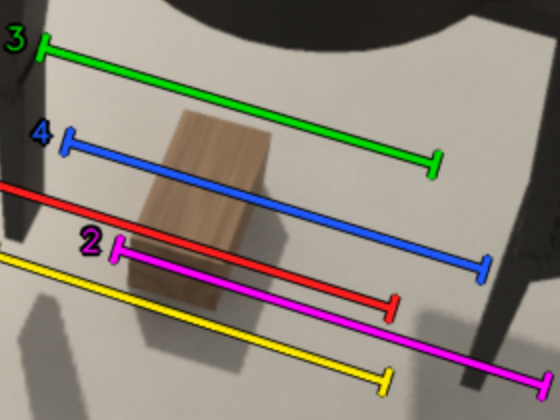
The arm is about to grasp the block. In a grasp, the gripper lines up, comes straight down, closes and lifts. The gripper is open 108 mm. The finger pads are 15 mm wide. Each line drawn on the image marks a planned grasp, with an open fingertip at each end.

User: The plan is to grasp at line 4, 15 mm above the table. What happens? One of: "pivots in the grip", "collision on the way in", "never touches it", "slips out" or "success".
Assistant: success
